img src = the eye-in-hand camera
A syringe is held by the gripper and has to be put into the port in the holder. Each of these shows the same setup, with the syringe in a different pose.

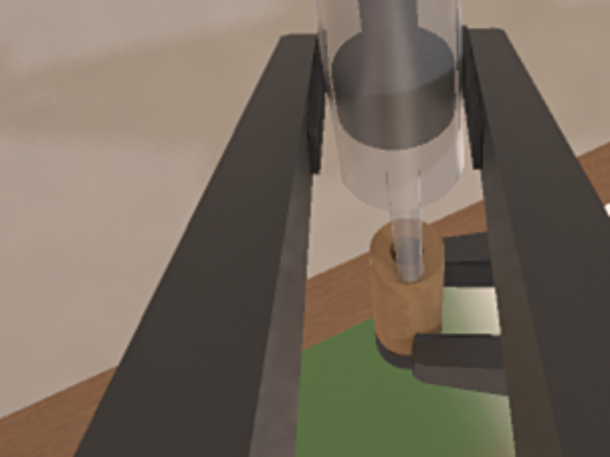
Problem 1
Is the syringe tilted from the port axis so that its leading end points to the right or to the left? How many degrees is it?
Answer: Right, 2°
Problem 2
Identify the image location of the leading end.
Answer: [410, 271]
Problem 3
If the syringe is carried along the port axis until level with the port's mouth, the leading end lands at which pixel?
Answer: [410, 272]
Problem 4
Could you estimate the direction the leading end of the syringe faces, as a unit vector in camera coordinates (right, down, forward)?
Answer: [0.05, 0.74, 0.67]
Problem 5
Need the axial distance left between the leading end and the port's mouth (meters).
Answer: 0.000 m

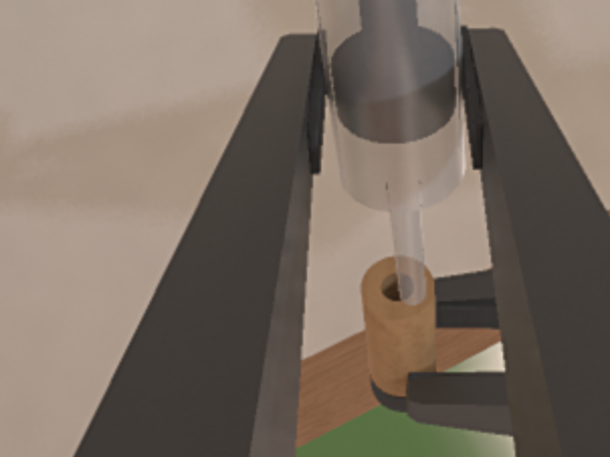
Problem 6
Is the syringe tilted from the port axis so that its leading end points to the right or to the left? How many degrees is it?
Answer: Right, 1°
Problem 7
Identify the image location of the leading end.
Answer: [412, 294]
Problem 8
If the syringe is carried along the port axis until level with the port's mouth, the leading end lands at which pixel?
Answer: [413, 322]
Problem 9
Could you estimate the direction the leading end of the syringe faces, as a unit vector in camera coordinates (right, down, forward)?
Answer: [0.06, 0.81, 0.58]
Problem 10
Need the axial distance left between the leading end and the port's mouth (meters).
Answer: 0.006 m

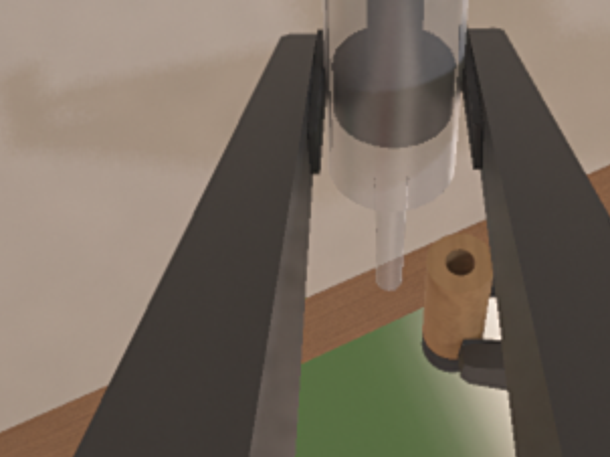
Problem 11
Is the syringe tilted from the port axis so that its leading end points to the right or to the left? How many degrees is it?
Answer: 0°
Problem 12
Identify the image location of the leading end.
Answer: [389, 280]
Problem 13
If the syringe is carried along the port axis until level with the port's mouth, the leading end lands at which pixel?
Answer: [388, 333]
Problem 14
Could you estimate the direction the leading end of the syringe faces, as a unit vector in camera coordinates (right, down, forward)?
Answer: [-0.03, 0.77, 0.64]
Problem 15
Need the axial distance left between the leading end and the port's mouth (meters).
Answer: 0.014 m

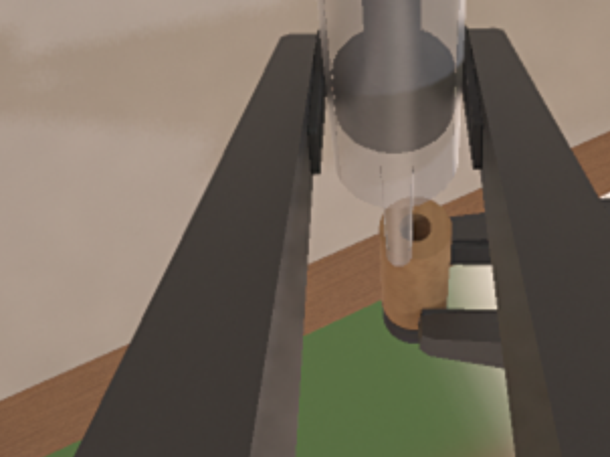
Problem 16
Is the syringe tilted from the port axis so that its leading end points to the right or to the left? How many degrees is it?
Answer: 0°
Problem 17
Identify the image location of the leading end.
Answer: [399, 255]
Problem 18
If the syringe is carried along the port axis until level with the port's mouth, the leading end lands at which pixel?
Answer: [399, 261]
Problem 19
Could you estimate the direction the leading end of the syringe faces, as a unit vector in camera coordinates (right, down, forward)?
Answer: [0.01, 0.69, 0.72]
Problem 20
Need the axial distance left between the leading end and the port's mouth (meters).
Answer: 0.002 m

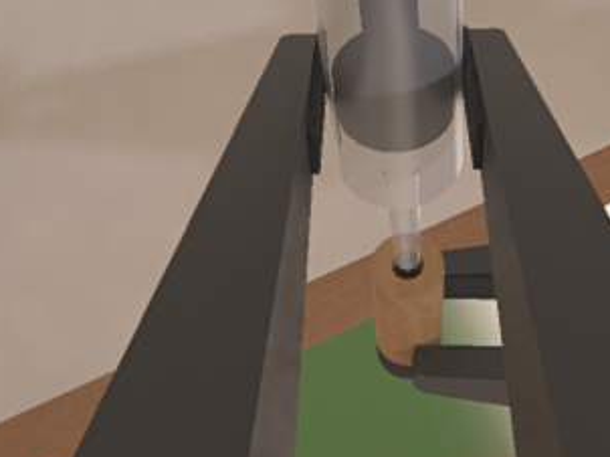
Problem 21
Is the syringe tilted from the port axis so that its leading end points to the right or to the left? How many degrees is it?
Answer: Right, 2°
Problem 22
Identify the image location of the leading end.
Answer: [407, 258]
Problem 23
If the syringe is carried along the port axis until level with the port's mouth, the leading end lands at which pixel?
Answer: [407, 276]
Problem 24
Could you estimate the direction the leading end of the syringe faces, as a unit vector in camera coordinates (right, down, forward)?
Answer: [0.04, 0.70, 0.71]
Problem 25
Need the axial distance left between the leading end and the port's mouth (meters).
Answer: 0.005 m

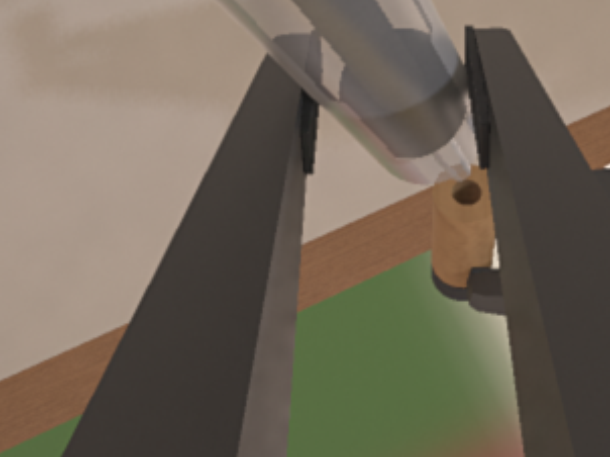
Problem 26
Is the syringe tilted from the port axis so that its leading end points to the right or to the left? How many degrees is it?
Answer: Right, 11°
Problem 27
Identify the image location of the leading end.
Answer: [459, 169]
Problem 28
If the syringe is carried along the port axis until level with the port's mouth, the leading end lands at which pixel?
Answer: [457, 200]
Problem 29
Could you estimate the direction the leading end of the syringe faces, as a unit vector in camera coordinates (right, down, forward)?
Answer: [0.22, 0.37, 0.90]
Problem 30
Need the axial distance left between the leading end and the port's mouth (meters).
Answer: 0.008 m

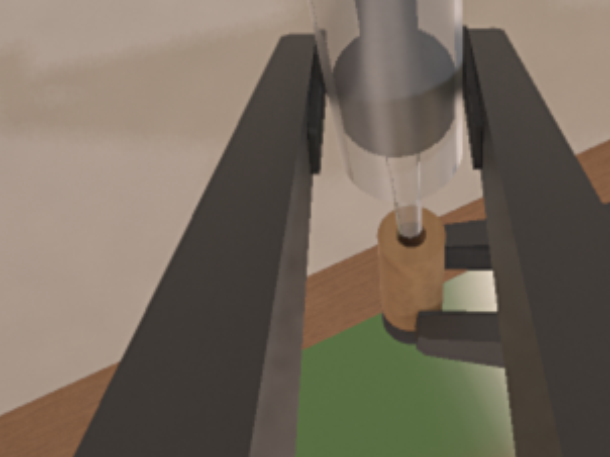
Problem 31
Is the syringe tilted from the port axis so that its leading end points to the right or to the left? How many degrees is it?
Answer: Right, 2°
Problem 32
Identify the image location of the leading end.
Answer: [409, 226]
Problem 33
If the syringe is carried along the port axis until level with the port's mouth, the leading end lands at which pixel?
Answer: [410, 264]
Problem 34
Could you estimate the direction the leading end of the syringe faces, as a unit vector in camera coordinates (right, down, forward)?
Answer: [0.05, 0.59, 0.81]
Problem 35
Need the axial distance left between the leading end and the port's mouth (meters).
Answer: 0.010 m

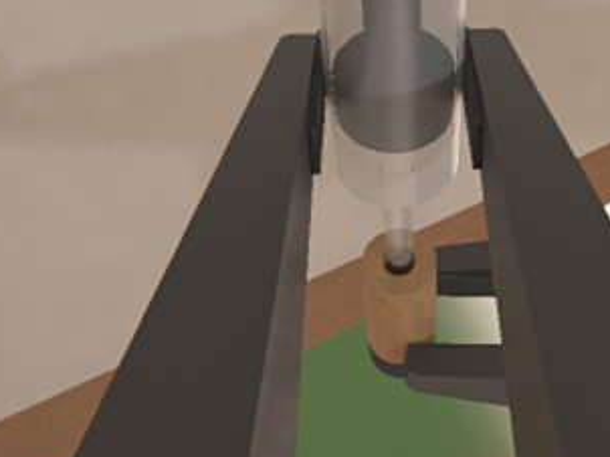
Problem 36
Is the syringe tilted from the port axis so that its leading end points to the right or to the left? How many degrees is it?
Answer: 0°
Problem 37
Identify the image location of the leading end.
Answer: [399, 255]
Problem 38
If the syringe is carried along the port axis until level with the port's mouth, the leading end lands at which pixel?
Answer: [399, 261]
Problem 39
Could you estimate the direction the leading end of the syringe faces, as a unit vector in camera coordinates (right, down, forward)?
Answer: [0.01, 0.69, 0.72]
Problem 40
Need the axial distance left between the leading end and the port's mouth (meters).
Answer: 0.001 m
